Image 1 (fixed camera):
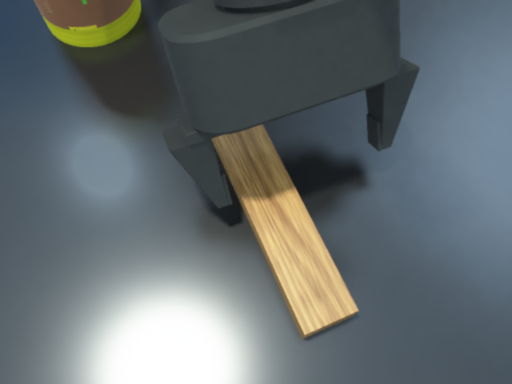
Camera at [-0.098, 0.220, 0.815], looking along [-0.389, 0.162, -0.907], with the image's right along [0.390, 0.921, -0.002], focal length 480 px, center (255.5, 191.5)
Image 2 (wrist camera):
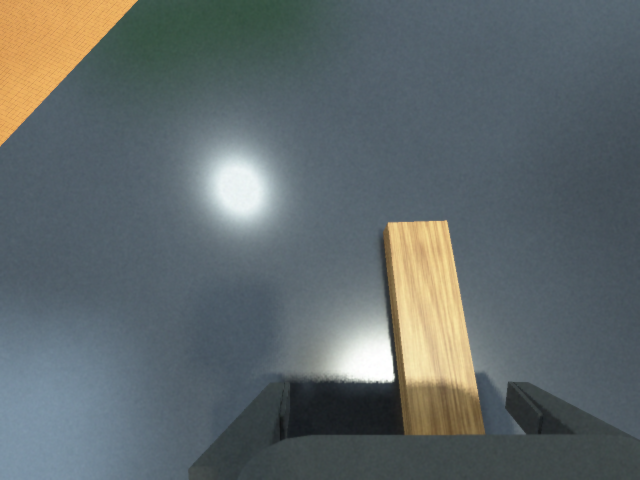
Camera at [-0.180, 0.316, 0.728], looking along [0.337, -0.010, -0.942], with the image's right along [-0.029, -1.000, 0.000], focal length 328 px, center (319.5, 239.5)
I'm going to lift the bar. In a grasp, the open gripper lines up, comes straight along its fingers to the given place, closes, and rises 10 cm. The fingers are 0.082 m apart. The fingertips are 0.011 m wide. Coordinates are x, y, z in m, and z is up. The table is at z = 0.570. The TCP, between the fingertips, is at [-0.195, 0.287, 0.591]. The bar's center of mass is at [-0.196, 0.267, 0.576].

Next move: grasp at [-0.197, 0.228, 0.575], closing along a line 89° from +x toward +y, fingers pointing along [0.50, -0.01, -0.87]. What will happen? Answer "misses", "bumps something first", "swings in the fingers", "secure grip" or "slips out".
bumps something first
